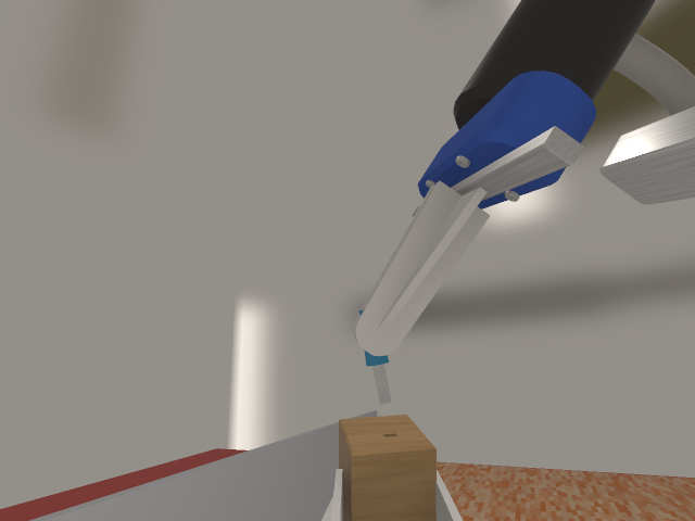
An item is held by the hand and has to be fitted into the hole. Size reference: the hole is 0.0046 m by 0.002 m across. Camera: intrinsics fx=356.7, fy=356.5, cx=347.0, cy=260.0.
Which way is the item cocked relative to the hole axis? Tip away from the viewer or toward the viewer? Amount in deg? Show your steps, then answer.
If it were straight, the item would be seen about 71° from end-on
It's seen about 68° from end-on
Its back end leans 71 - 68 = 3° toward the viewer, so its tip points away from the viewer
=> 3° away

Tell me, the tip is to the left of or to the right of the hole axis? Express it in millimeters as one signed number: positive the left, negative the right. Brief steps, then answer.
Tip at [385, 402], hole at [390, 435]
Gap along the axis ≈ 9.7 mm
Pushed straight in, it lands at [385, 428]
Its miss has a component of 4.2 px to the left
Scale that way ≈ 2.69 px/mm
Offset = 4.2 / 2.69 = 1.6 mm
=> 1.6

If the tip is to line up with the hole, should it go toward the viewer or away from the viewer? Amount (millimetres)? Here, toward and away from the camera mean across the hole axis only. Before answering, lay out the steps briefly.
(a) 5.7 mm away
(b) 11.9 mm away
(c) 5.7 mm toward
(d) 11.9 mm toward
Tip at [385, 402], hole at [390, 435]
Gap along the axis ≈ 9.7 mm
Pushed straight in, it lands at [385, 428]
Its miss has a component of 6.6 px away from the viewer
Scale that way ≈ 1.16 px/mm
Offset = 6.6 / 1.16 = 5.7 mm
=> c

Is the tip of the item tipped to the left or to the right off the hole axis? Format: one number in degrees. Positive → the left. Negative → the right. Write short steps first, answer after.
Tip at [385, 402]
10 mm back along its center line: [380, 377]
If it were straight, that would be at [385, 376]
The difference has a component of 5.0 px to the left
At about 2.61 px/mm, that's 5.0 / 2.61 = 1.9 mm
Its back end leans asin(1.9 / 10) = 11° that way, so its tip points to the right
=> -11
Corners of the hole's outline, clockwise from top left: [383, 434], [395, 433], [396, 435], [384, 436]
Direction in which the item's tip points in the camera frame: [0.20, 0.98, -0.01]
